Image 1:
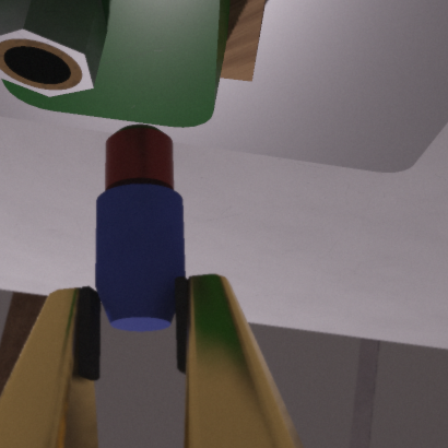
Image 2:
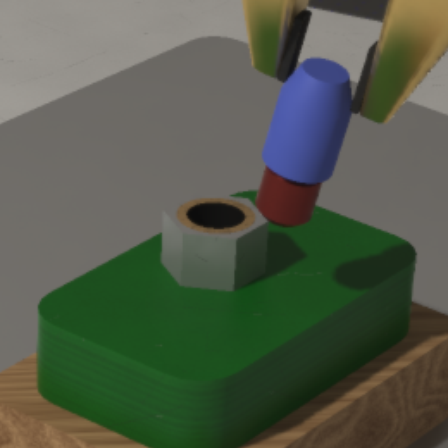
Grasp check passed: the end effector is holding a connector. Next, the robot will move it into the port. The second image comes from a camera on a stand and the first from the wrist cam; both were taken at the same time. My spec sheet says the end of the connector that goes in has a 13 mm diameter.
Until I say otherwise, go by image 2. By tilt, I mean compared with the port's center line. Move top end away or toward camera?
away
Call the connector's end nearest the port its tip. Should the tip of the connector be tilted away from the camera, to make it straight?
No
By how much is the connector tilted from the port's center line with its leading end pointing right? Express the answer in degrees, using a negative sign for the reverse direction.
-11
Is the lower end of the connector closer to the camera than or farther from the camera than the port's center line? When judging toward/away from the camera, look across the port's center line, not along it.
closer
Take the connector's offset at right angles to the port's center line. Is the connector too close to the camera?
Yes.
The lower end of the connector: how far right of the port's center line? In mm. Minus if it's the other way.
15
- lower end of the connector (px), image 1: (138, 135)
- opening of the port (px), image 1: (37, 65)
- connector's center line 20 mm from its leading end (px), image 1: (139, 232)
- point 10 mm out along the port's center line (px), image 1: (25, 110)
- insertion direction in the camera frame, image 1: [0.22, -0.94, 0.28]
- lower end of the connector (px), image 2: (281, 215)
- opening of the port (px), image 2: (215, 215)
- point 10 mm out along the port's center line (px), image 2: (218, 176)
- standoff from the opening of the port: 9 mm
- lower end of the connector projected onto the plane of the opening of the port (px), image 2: (278, 253)
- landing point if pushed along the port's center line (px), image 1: (148, 93)
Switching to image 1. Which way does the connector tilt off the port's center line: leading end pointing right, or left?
left
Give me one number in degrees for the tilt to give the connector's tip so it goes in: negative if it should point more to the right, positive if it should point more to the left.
-11°
